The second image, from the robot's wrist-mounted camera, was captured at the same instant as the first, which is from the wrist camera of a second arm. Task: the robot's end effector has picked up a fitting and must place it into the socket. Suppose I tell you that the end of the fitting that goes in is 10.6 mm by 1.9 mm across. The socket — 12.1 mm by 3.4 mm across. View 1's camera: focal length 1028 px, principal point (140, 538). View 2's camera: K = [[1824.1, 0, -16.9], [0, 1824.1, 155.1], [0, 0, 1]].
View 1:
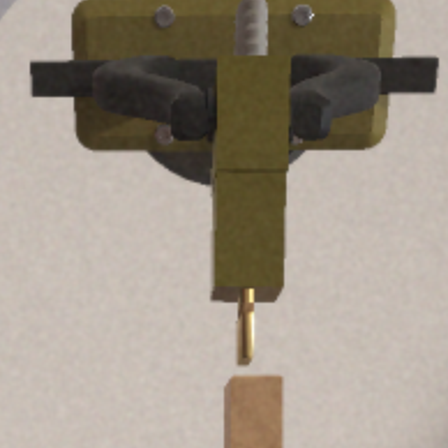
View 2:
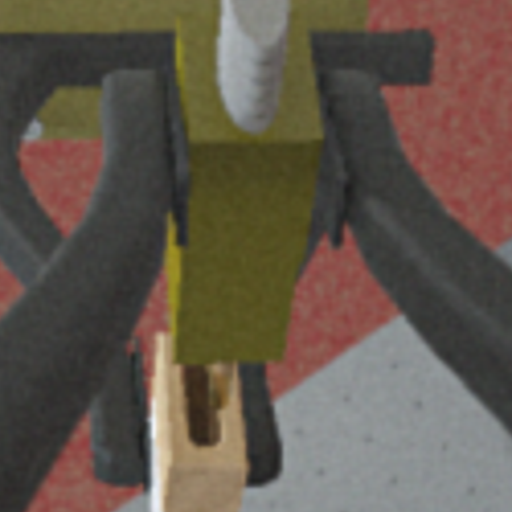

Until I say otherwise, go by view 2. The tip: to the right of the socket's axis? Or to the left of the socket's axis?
Right

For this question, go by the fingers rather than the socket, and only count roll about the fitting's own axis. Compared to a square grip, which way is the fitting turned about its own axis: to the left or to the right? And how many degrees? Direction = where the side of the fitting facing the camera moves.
2 degrees right

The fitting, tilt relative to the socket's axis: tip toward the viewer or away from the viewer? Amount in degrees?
1 degree away

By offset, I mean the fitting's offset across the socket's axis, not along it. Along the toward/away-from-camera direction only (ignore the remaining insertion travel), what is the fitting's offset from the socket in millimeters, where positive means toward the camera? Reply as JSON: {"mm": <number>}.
{"mm": -2.0}
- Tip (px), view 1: (244, 362)
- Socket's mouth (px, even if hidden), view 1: (252, 380)
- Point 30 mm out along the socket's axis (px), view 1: (252, 191)
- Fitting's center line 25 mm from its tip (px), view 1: (247, 203)
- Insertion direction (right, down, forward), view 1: [0.00, 1.00, 0.06]
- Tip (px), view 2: (216, 368)
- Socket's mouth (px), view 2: (202, 397)
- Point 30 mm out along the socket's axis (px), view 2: (226, 216)
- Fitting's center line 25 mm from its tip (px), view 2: (232, 219)
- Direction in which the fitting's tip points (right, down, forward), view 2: [0.04, 0.64, 0.77]
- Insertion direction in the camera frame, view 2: [0.02, 0.65, 0.76]
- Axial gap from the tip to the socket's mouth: 2.7 mm
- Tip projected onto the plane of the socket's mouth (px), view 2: (214, 382)
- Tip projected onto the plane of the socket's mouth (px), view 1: (244, 379)
